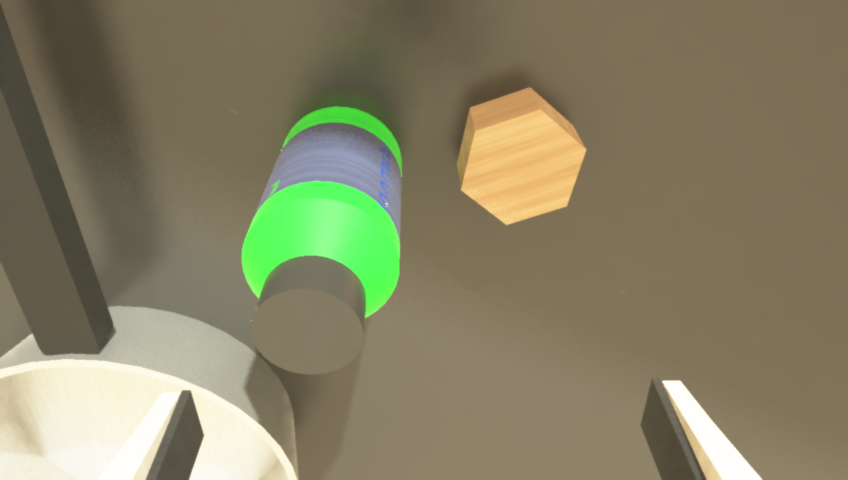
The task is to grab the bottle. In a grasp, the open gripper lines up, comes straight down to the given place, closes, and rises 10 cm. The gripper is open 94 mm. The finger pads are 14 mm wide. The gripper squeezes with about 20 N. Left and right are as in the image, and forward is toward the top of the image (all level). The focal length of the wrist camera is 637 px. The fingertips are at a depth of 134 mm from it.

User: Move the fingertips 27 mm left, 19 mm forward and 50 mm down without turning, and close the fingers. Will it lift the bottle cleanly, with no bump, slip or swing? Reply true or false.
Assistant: false

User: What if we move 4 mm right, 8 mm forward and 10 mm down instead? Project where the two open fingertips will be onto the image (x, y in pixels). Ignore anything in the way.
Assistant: [224, 348] and [657, 338]

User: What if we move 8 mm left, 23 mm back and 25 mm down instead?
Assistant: [210, 401] and [567, 392]

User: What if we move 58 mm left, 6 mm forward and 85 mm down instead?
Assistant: [85, 195] and [383, 189]

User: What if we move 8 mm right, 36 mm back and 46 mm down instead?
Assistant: [289, 378] and [601, 370]

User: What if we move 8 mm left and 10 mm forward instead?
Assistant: [151, 379] and [616, 368]

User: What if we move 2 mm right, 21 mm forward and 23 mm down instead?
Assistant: [218, 266] and [637, 257]
